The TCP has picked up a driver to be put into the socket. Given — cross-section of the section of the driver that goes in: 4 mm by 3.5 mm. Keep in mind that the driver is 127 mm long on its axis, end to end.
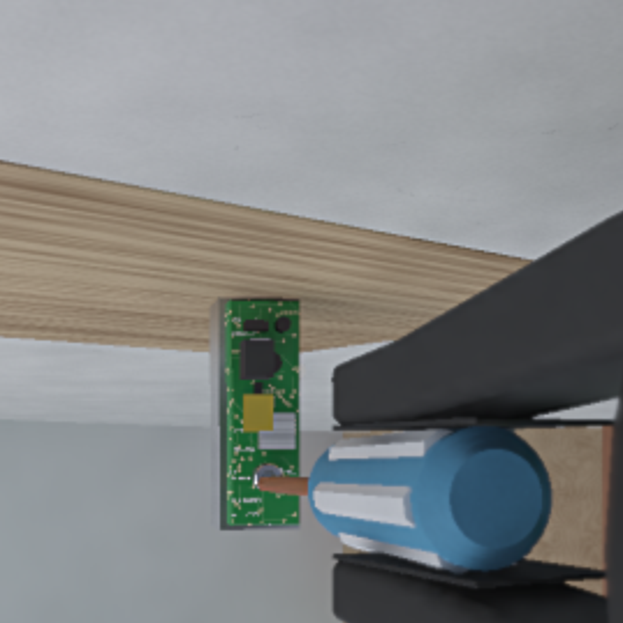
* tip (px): [264, 483]
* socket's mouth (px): [269, 477]
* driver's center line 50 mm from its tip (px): [319, 487]
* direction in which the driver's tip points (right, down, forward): [-0.16, 0.01, 0.99]
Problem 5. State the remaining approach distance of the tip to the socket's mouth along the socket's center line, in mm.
Hard to tell from nearly end-on: probably 12 to 39 mm. A look from the side would help.
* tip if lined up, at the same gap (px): [286, 479]
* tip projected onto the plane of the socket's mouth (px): [248, 481]
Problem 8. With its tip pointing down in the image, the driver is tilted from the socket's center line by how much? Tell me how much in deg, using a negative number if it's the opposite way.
1
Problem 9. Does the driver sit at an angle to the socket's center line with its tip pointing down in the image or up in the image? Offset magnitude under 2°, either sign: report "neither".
neither
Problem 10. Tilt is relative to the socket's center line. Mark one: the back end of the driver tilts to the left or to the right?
right
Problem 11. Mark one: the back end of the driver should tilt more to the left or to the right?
left
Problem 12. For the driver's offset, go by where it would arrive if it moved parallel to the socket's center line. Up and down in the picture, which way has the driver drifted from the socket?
Down
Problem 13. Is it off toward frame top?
No
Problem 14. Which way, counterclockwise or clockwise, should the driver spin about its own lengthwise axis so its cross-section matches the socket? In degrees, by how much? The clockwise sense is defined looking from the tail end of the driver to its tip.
Hard to tell from this view: somewhere between 21° clockwise and 17° counterclockwise. A closer look or another angle would help.
